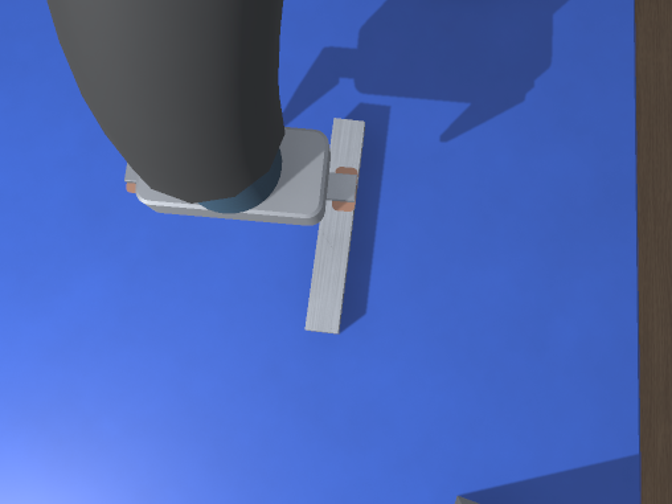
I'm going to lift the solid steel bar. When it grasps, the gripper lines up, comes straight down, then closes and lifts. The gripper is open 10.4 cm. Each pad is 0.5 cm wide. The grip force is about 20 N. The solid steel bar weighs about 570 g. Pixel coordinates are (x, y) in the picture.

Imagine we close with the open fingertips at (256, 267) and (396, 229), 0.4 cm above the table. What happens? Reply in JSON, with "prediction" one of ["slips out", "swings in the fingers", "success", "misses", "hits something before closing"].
{"prediction": "swings in the fingers"}
